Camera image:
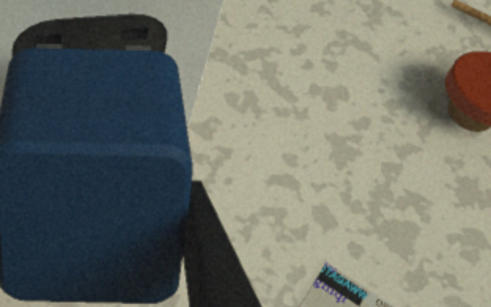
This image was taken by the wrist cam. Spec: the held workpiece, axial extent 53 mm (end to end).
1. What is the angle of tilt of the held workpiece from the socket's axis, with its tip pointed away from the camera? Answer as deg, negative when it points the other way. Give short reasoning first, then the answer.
If it were straight, the held workpiece would be seen about 53° from end-on
It's seen about 34° from end-on
Its back end leans 53 - 34 = 19° towards the camera, so its tip points away from the camera
Answer: 19
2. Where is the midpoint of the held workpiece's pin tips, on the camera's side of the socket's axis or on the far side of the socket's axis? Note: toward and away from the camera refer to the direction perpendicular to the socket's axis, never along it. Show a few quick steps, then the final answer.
Tip at (93, 81), socket at (89, 61)
Gap along the axis ≈ 5.9 mm
Pushed straight in, it lands at (89, 64)
Its miss has a component of 2.9 px away from the camera
Scale that way ≈ 2.35 px/mm
Offset = 2.9 / 2.35 = 1.2 mm
Answer: Far side
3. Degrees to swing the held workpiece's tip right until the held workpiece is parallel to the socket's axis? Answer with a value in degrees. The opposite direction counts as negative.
-7
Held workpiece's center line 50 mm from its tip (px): (89, 221)
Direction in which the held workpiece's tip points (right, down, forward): [0.01, -0.55, 0.84]
